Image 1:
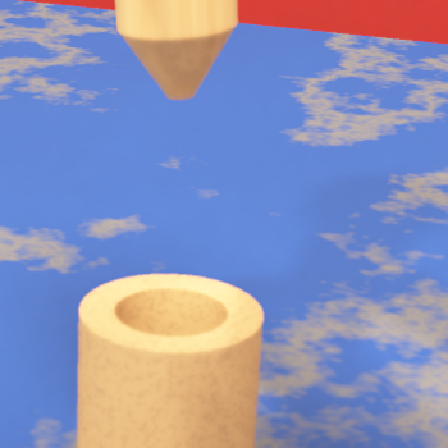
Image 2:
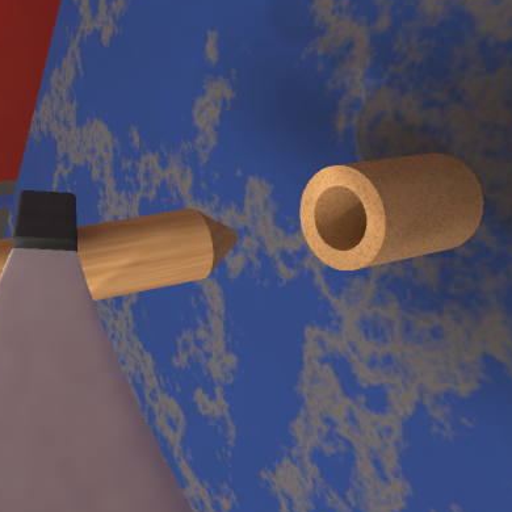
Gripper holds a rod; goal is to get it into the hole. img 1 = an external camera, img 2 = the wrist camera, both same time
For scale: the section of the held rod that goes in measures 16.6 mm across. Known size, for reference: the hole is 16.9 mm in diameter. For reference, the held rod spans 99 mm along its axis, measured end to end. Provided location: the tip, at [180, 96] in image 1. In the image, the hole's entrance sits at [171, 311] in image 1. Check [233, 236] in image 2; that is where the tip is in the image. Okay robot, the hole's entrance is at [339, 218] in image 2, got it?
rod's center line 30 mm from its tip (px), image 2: [114, 258]
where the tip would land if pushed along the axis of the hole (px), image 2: [339, 218]
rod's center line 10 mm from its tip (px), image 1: [177, 24]
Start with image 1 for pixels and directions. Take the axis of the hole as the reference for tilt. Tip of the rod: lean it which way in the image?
Left
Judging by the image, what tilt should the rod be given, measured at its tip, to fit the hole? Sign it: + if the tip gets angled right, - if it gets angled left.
-5°
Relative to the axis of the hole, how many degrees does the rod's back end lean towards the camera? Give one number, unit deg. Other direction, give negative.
-4
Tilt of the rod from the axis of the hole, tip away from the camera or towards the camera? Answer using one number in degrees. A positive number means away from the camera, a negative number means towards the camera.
-4
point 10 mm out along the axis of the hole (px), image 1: [173, 249]
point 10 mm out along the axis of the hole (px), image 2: [308, 223]
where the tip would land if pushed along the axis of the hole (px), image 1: [171, 311]
